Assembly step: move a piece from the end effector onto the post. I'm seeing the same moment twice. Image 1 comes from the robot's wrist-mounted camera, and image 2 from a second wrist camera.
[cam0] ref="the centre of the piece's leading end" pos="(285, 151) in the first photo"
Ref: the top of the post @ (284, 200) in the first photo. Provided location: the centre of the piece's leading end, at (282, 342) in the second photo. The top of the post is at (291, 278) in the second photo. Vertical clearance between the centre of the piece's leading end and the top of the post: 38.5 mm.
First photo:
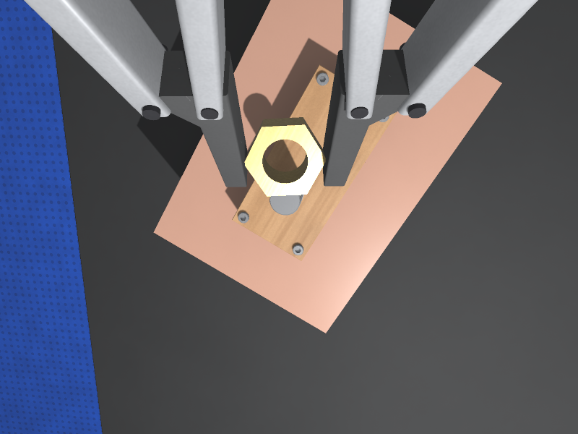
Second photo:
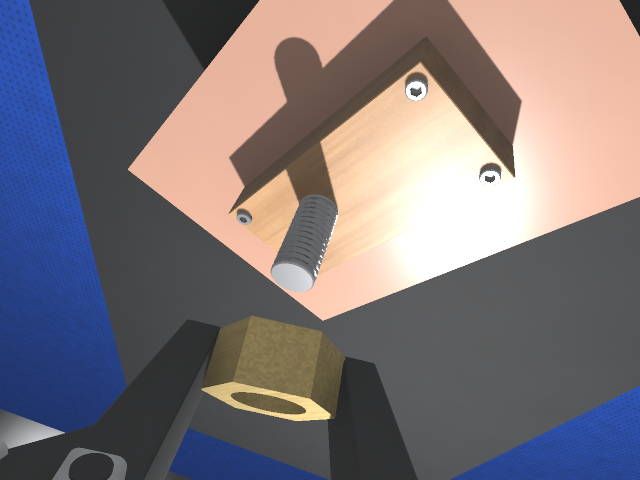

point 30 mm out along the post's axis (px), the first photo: (276, 215)
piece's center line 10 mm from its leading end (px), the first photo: (285, 158)
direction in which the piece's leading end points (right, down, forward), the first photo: [-0.01, -0.42, 0.91]
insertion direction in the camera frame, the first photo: [0.11, -0.25, 0.96]
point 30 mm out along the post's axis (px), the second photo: (260, 356)
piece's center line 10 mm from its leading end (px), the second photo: (272, 386)
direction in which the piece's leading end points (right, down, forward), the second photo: [0.17, -0.83, 0.53]
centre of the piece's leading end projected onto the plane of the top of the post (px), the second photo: (324, 228)
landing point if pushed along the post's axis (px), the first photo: (294, 143)
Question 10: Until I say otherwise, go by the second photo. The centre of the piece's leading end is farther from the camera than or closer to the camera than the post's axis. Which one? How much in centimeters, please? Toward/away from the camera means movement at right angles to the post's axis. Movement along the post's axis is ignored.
closer, 2.81 cm
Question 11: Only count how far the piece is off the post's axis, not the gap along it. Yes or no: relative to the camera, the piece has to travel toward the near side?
No
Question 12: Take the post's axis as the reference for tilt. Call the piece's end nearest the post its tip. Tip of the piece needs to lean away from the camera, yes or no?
Yes
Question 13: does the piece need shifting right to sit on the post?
no
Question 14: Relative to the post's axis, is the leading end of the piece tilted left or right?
left
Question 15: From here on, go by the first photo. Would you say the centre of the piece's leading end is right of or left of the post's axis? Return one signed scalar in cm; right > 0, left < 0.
0.48
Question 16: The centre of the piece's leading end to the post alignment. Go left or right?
left
